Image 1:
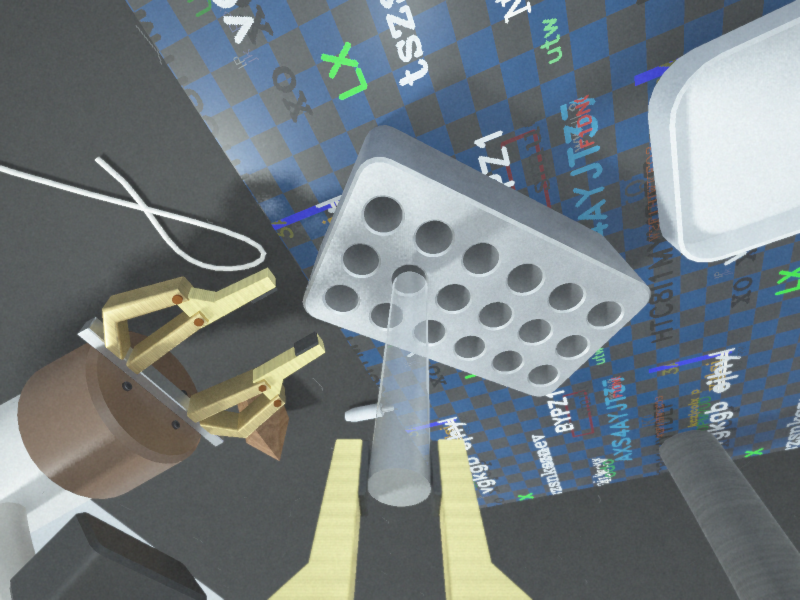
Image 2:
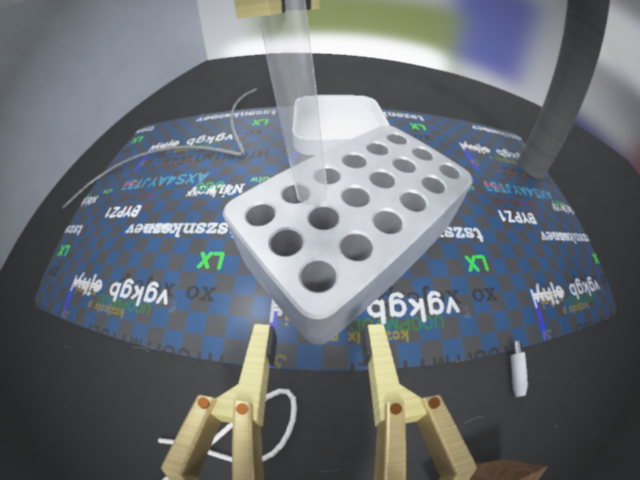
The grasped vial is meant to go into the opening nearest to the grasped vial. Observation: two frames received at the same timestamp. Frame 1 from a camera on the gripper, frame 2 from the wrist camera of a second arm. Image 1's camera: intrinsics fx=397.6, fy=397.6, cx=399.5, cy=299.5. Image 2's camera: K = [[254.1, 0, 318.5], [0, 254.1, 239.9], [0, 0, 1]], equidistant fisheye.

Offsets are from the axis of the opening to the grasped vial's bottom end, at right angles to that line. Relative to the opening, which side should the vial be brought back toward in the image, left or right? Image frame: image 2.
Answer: Right
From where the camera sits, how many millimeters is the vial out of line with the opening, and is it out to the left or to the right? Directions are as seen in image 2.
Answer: 6.0 mm, to the left
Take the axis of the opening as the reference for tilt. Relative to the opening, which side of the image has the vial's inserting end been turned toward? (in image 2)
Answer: Right
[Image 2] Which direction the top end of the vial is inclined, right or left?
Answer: It is inclined to the left.
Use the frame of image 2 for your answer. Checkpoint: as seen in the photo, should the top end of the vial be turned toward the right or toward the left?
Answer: right
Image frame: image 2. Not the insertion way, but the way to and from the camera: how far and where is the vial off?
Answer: 2.9 mm too far from the camera
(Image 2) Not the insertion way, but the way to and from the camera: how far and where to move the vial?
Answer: 2.9 mm closer to the camera
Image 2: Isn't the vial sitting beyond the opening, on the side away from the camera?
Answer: Yes
